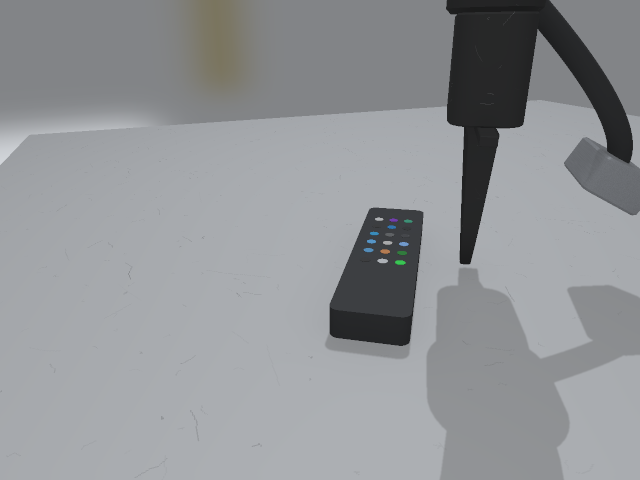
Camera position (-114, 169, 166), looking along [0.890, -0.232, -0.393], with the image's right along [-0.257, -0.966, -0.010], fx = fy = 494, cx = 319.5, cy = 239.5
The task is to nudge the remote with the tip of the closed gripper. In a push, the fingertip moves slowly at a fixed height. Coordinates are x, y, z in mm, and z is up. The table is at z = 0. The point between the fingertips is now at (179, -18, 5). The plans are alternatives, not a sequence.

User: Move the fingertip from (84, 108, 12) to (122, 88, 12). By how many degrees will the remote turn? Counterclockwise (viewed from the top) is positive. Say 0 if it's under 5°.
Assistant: 0

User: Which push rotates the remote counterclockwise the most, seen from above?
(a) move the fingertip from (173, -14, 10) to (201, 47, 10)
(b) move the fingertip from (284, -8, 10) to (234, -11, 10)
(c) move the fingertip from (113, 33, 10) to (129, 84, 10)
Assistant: (a)

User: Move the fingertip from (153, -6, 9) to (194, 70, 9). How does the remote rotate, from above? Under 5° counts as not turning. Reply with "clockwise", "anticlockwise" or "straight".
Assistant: clockwise

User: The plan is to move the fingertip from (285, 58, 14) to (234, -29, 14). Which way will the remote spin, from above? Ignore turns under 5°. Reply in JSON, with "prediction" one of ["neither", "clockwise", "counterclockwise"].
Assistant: {"prediction": "clockwise"}

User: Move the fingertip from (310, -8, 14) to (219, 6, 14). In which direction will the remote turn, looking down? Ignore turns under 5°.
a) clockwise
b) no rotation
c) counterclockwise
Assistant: a

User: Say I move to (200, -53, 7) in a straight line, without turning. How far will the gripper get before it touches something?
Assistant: All the way

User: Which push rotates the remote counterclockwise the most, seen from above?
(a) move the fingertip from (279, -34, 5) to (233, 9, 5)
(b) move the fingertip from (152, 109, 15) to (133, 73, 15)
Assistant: (b)

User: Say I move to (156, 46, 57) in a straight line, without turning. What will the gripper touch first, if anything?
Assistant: Nothing

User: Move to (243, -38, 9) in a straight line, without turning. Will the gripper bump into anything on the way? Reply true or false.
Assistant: false
